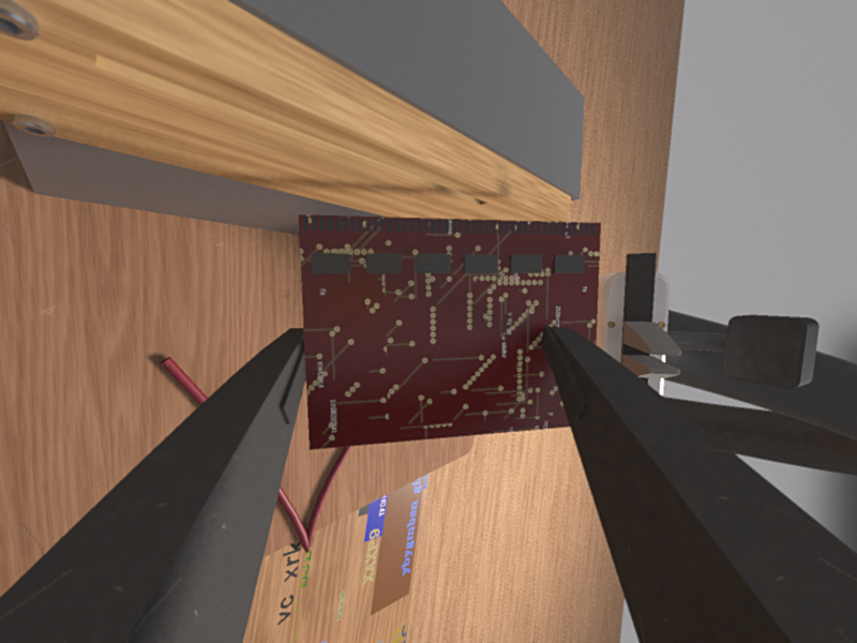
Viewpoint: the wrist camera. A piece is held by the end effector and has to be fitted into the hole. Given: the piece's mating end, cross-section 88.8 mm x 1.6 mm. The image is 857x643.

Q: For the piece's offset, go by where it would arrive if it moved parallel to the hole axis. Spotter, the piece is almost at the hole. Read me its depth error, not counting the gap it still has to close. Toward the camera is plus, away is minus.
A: -19 mm

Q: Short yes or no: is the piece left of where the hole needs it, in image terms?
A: No

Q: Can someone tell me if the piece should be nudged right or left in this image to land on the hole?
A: It should be nudged left.

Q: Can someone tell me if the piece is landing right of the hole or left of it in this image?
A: It's landing right of it.

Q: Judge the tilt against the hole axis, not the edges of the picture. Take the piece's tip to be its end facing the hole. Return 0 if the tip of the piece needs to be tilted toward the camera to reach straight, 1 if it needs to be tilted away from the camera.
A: 1

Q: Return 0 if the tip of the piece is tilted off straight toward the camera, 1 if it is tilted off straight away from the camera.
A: 0
